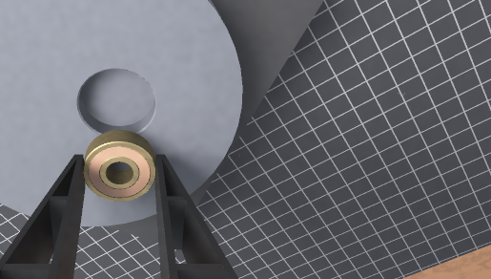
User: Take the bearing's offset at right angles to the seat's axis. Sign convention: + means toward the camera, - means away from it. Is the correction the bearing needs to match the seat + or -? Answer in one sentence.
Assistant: The correction is +.
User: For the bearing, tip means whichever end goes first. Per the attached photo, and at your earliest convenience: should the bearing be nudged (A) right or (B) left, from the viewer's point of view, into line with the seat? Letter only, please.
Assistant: B
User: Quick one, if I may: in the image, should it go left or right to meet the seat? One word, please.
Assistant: left
